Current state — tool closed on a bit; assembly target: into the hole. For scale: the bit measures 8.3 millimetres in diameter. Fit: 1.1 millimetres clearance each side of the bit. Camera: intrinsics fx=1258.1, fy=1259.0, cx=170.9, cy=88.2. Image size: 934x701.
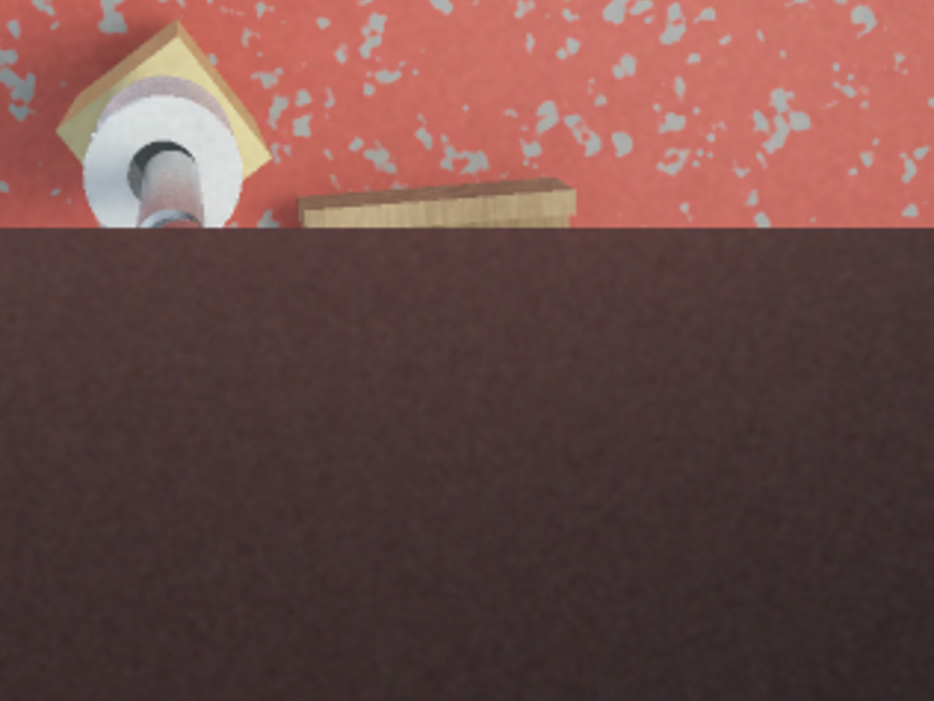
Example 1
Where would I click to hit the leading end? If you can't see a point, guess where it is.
(171, 177)

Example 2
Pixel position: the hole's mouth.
(162, 175)

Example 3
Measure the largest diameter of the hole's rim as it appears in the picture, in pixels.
71

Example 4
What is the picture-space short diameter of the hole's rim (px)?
69

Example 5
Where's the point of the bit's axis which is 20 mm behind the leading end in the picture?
(171, 206)

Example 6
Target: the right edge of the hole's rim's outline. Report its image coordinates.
(198, 175)

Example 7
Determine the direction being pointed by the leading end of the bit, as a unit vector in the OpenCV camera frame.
[0.00, -0.11, 0.99]

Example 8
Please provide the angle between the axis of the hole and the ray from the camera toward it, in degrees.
10

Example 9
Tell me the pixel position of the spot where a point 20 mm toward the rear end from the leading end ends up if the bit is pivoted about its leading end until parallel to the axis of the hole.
(171, 206)

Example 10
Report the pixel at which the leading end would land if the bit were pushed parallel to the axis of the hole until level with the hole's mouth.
(171, 175)

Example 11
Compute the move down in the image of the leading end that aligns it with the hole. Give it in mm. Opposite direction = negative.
0.0

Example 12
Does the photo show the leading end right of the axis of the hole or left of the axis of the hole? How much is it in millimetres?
1.2 mm right
